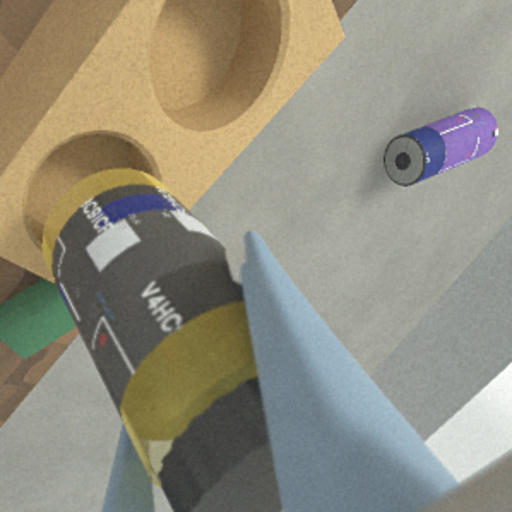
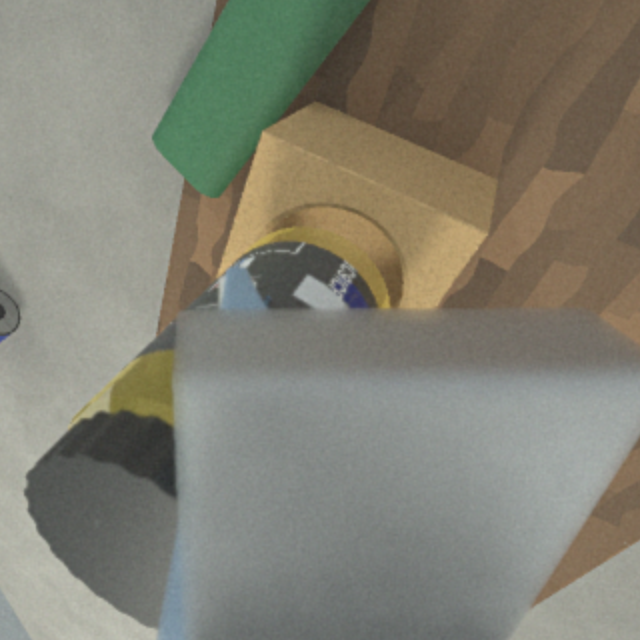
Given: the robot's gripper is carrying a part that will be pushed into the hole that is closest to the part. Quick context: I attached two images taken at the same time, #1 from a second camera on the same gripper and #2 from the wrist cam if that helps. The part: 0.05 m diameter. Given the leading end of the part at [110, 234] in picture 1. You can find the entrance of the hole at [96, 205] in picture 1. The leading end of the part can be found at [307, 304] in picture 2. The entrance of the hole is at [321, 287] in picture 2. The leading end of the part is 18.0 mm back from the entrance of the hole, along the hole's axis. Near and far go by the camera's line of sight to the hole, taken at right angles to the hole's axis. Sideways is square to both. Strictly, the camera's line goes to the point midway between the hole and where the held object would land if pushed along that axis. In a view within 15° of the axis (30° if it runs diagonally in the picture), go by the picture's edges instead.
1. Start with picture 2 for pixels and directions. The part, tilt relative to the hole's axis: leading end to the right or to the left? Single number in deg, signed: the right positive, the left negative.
0
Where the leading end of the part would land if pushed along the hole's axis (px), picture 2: [323, 281]
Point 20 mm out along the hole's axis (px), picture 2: [303, 313]
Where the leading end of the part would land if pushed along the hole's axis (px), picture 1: [93, 210]
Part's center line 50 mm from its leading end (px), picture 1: [174, 324]
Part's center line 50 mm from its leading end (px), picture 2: [244, 394]
